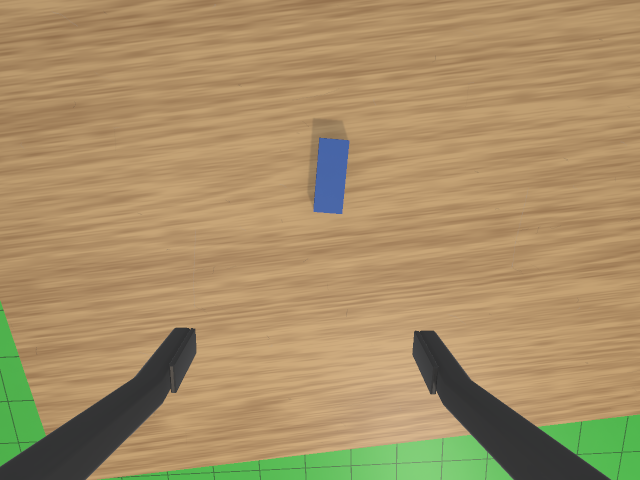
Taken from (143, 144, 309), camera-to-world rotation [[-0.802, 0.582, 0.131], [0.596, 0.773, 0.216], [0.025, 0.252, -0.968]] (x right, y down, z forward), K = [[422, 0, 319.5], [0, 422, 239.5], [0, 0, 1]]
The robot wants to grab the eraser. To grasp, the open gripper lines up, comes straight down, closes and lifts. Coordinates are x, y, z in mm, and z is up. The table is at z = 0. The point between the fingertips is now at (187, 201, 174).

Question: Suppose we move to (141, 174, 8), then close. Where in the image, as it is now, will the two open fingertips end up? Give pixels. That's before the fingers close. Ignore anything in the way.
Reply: (283, 161) and (390, 164)

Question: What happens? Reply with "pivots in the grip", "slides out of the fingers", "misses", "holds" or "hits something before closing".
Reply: holds
